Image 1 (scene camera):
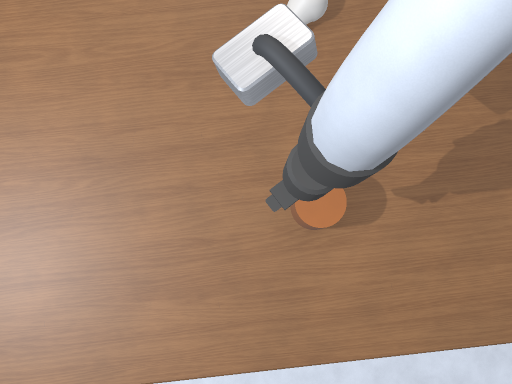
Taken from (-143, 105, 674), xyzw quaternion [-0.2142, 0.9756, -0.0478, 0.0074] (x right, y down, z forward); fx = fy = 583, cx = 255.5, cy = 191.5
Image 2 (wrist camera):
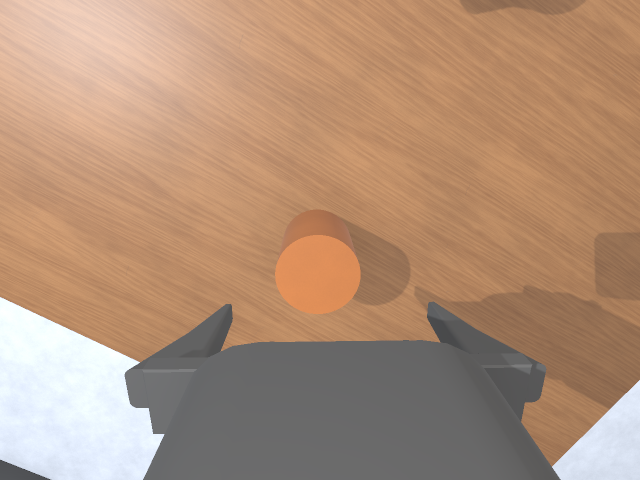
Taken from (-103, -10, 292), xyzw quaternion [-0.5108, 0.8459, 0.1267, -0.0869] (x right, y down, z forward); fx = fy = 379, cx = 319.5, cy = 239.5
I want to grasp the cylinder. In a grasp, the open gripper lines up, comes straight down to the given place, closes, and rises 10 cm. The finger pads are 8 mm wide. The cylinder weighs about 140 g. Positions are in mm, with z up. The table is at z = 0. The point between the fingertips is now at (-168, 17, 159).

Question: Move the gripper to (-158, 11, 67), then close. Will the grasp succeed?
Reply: No.
